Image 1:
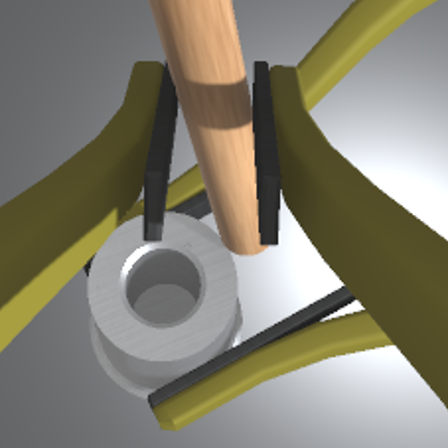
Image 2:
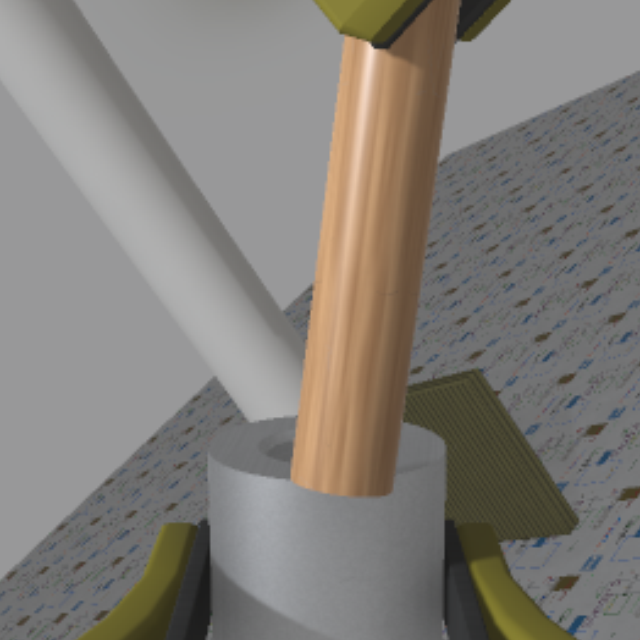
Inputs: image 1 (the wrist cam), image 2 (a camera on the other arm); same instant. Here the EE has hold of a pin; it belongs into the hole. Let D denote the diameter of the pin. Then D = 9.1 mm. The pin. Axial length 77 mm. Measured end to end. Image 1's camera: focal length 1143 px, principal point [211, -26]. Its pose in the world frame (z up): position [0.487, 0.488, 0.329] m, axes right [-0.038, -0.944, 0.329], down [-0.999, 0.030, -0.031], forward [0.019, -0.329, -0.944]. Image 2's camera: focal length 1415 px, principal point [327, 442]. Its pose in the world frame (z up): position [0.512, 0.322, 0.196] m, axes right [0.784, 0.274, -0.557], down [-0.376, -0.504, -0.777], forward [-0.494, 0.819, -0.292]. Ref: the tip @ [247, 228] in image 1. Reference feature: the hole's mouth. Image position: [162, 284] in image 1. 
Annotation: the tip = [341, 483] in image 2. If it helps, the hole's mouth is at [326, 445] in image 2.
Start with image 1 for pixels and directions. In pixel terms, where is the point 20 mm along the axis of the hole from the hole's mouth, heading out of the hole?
[159, 244]

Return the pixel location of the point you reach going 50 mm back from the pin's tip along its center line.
[208, 72]

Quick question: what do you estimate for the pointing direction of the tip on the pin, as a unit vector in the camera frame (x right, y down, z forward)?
[0.12, 0.57, 0.81]

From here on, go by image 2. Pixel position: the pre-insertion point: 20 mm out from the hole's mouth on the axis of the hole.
[325, 243]

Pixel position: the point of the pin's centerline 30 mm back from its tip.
[386, 138]

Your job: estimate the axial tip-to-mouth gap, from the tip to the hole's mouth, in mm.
1.1 mm

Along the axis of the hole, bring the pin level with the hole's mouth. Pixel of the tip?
[341, 495]

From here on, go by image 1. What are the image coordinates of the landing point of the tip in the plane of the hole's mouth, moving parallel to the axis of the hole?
[247, 230]

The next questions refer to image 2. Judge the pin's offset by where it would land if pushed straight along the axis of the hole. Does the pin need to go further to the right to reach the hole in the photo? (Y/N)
N

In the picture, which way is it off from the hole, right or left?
right

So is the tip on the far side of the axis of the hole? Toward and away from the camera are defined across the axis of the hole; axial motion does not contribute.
no

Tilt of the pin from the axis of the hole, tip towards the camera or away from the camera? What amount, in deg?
towards, 5 deg
